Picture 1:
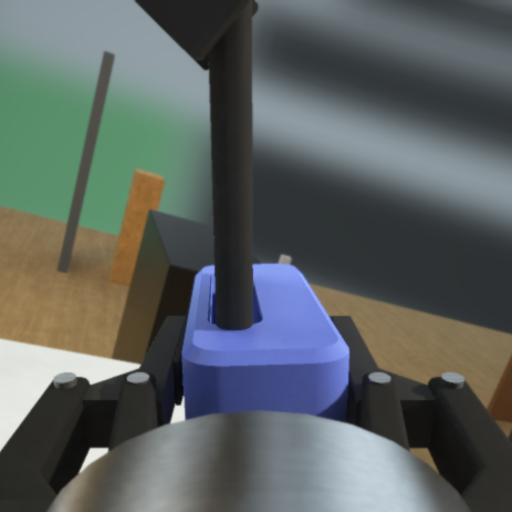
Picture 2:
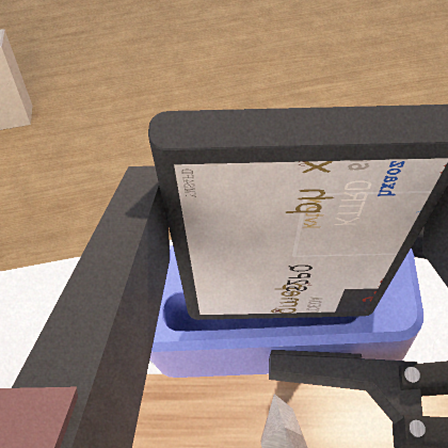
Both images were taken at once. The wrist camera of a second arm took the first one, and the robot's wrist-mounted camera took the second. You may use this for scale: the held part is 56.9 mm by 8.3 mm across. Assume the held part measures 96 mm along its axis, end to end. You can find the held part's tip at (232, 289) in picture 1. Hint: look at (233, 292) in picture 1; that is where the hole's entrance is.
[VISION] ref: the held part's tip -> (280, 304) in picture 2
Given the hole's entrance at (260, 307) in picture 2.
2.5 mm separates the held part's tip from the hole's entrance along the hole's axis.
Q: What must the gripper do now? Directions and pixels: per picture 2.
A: Swing the held part's tail end 5° left, pivoting on its tip. Shift the held part 0.006 m left. Then slide it straight in.
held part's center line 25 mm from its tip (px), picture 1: (230, 193)
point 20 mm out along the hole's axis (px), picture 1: (231, 219)
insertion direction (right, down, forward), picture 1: [0.01, 0.96, 0.29]
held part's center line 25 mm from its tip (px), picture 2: (286, 275)
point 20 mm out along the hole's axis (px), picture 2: (256, 285)
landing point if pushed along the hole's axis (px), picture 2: (281, 307)
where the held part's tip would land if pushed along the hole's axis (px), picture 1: (232, 298)
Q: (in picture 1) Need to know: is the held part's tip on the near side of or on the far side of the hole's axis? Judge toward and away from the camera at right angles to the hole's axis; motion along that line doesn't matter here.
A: near side
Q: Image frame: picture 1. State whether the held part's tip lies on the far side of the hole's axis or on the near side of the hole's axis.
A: near side
